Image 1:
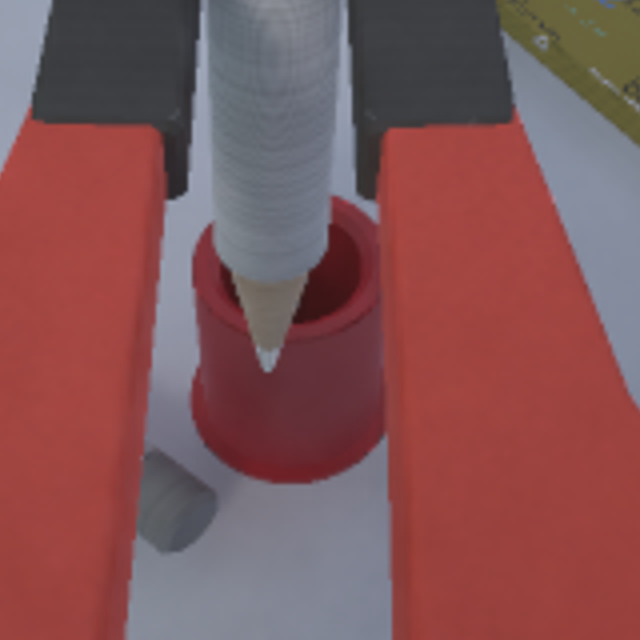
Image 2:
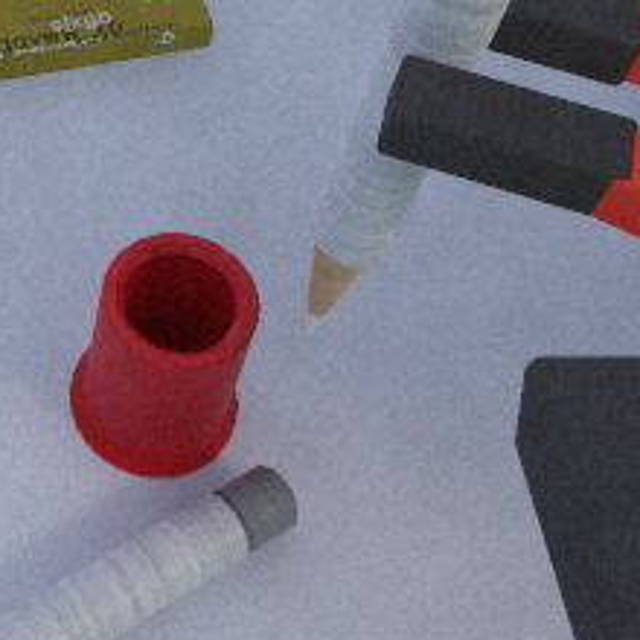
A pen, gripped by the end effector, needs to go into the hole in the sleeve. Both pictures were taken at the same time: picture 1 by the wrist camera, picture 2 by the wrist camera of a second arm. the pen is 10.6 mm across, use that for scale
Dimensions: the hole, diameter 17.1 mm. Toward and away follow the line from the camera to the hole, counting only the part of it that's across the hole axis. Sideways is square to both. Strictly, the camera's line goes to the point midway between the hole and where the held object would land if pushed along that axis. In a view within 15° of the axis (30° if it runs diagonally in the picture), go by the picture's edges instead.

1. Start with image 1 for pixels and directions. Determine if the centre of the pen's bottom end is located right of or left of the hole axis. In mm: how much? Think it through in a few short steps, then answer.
Leading end at (267, 367), hole at (291, 260)
Gap along the axis ≈ 5.0 mm
Pushed straight in, it lands at (268, 391)
Its miss has a component of 25.3 px left
Scale that way ≈ 8.8 px/mm
Offset = 25.3 / 8.8 = 2.9 mm
=> 2.9 mm left
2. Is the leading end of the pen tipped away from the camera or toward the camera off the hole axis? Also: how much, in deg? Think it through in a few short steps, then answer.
If it were straight, the pen would be seen about 32° from end-on
It's seen about 31° from end-on
Its back end leans 32 - 31 = 1° toward the camera, so its leading end points away from the camera
=> 1 deg away
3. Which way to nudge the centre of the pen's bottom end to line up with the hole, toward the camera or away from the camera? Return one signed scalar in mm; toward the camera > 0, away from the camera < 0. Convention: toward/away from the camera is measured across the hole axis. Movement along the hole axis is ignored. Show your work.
Image 1: leading end at (267, 367), hole at (291, 260)
Image 2: leading end at (307, 330), hole at (181, 297)
Let g be the gap along the axis, d the offset away from image 1's camera, and s the offset to the right in image 1
s ≈ -2.9 mm
In image 1 it looks -11.8 mm out along the axis: 0.6 g + 0.8 d + 0.01 s = -11.8
In image 2 it looks 18.6 mm across the axis (right is positive): -1.0 d - 0.01 s = 18.6
Solving: g = 5.1 mm, d = -18.6 mm
=> -18.6
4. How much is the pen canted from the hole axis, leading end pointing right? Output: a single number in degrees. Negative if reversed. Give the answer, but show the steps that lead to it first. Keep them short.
Leading end at (267, 367)
50 mm back along its center line: (273, 46)
If it were straight, that would be at (254, 36)
The difference has a component of 18.8 px right
At about 12.51 px/mm, that's 18.8 / 12.51 = 1.5 mm
Its back end leans asin(1.5 / 50) = 2° that way, so its leading end points left
=> -2
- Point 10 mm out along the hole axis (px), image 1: (290, 209)
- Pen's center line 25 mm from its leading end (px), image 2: (351, 230)
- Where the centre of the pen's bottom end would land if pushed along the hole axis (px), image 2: (300, 347)
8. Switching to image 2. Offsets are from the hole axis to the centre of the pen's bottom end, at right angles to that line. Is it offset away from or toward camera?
Toward
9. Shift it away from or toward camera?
Away
